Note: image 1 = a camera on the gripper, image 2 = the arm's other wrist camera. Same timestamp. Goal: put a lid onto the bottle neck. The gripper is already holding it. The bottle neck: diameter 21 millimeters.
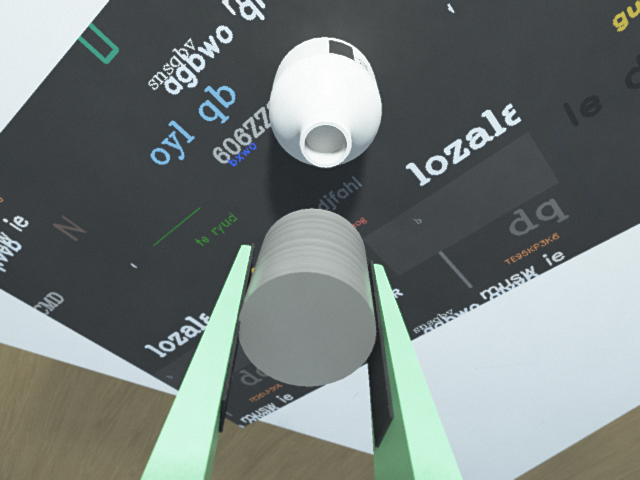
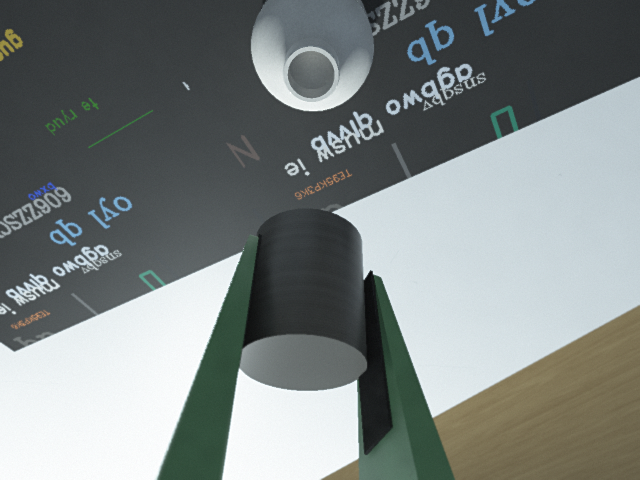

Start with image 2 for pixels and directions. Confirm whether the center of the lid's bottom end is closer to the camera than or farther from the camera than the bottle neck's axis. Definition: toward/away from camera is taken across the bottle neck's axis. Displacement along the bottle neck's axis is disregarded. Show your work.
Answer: Image 2: leading end at (309, 244), bottle neck at (311, 75)
Image 1: leading end at (313, 257), bottle neck at (325, 145)
Let g be the gap along the axis, d the offset away from image 2's camera, and s the offset to the right in image 2
s ≈ 1.6 mm
In image 2 it looks 37.9 mm out along the axis: 0.31 g + 0.95 d - 0.01 s = 37.9
In image 1 it looks 26.6 mm out along the axis: 0.44 g - 0.89 d + 0.12 s = 26.6
Solving: g = 84.8 mm, d = 12.2 mm
Answer: farther

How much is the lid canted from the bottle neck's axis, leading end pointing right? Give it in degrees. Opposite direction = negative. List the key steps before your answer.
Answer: Leading end at (309, 244)
30 mm back along its center line: (302, 362)
If it were straight, that would be at (305, 343)
The difference has a component of 1.9 px left
At about 5.22 px/mm, that's 1.9 / 5.22 = 0.4 mm
Its tail end leans asin(0.4 / 30) = 1° that way, so its leading end points right
Answer: 1

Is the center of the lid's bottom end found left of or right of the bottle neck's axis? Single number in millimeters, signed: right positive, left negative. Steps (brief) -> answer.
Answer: Leading end at (309, 244), bottle neck at (311, 75)
Gap along the axis ≈ 85.0 mm
Pushed straight on, it lands at (314, 107)
Its miss has a component of 4.4 px right
Scale that way ≈ 2.67 px/mm
Offset = 4.4 / 2.67 = 1.6 mm
Answer: 1.6

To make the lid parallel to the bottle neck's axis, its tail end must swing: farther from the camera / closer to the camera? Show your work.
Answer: If it were straight, the lid would be seen about 38° from end-on
It's seen about 51° from end-on
Its tail end leans 51 - 38 = 13° farther from the camera, so its leading end points closer to the camera
Answer: closer
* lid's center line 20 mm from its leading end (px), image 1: (309, 301)
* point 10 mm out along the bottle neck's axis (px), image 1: (325, 156)
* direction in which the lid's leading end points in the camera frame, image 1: [0.01, -0.42, 0.91]
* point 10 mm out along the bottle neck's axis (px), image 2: (310, 84)
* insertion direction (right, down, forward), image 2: [-0.01, -0.61, 0.79]
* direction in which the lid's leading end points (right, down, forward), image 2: [0.02, -0.77, 0.64]
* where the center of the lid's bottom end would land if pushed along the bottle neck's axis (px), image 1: (316, 117)

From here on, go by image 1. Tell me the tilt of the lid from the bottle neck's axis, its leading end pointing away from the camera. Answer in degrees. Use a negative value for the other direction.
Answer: 13

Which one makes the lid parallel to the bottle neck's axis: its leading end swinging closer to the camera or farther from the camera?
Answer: closer
